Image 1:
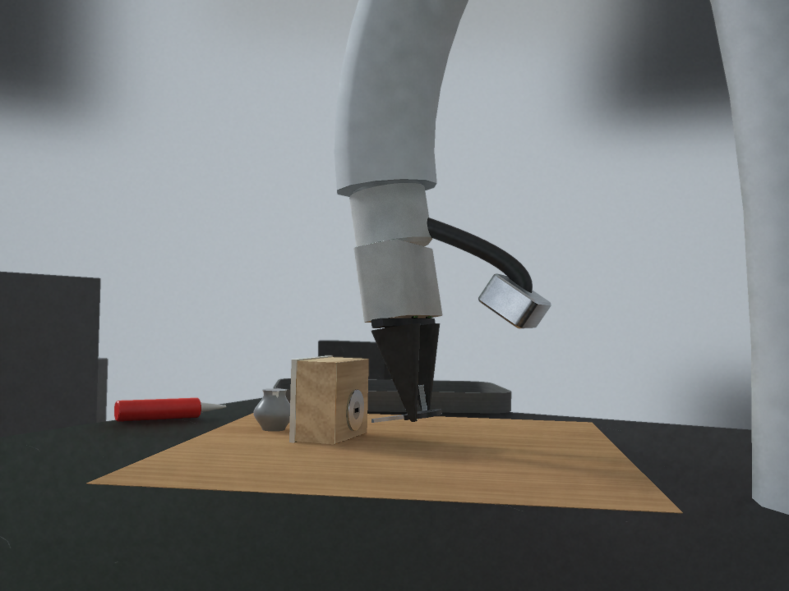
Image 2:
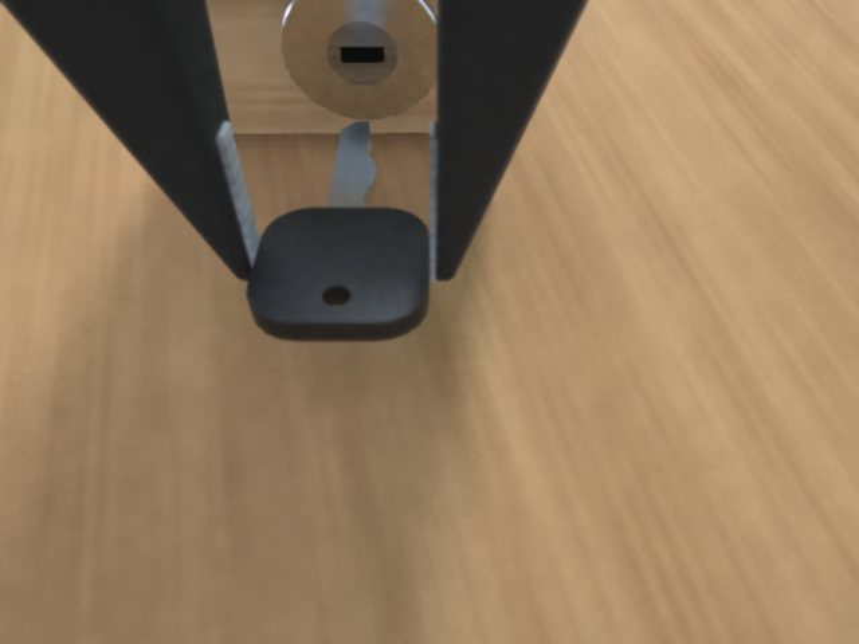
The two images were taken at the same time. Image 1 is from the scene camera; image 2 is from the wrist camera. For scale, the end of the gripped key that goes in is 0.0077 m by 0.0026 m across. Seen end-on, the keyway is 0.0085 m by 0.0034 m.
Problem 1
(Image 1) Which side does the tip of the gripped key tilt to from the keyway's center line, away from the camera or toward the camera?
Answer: Away
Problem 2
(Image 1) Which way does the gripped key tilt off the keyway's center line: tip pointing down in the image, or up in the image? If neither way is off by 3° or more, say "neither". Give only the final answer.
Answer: Down
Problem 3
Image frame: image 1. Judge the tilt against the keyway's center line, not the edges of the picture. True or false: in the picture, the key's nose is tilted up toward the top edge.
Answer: False
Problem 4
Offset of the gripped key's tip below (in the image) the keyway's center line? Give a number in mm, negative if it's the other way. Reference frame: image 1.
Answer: 7.1
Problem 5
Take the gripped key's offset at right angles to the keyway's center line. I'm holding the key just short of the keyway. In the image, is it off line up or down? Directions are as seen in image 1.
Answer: down
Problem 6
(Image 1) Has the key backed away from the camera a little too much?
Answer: Yes
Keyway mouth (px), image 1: (356, 410)
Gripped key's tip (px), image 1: (372, 420)
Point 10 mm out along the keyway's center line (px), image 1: (368, 411)
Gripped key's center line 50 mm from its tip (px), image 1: (434, 413)
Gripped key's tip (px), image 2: (363, 127)
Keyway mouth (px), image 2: (362, 54)
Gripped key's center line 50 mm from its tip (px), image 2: (336, 313)
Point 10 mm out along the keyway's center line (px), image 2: (359, 87)
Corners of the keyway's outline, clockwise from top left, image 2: (339, 46), (383, 46), (384, 62), (341, 62)
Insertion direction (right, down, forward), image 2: [-0.01, -0.84, 0.55]
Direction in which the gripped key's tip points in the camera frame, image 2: [0.00, -0.73, 0.69]
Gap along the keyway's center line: 12.6 mm
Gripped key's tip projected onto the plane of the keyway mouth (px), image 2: (366, 86)
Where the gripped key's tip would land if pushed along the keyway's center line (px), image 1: (356, 419)
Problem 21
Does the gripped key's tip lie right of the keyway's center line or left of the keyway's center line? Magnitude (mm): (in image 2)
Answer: Right, 1.4 mm
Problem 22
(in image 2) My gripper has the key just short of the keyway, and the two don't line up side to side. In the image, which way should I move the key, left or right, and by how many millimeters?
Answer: Left, 1.4 mm
